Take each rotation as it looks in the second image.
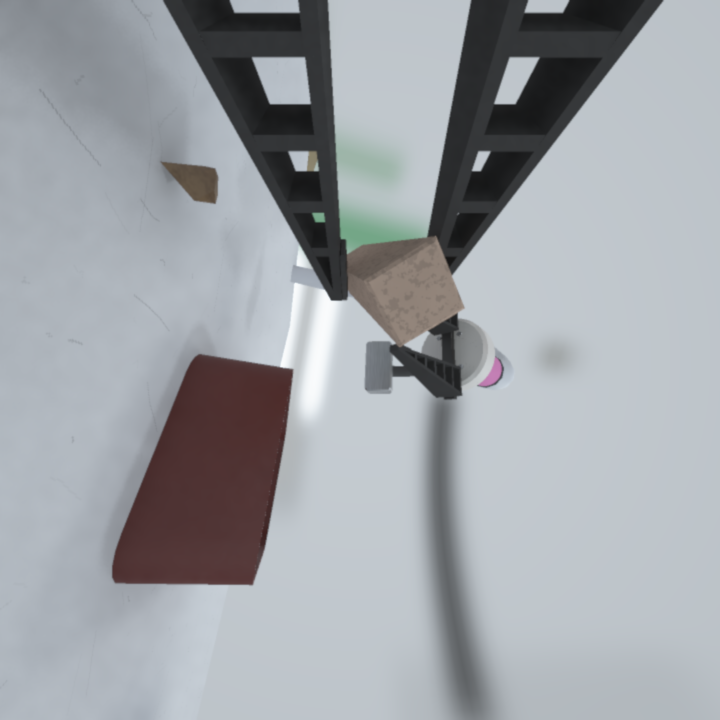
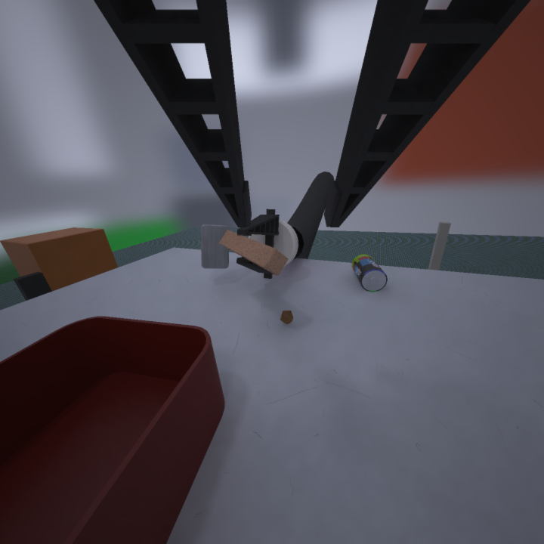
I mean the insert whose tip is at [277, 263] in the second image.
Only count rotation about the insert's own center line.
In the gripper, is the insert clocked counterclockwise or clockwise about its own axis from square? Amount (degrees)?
30 deg clockwise
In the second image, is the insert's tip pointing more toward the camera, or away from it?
Toward
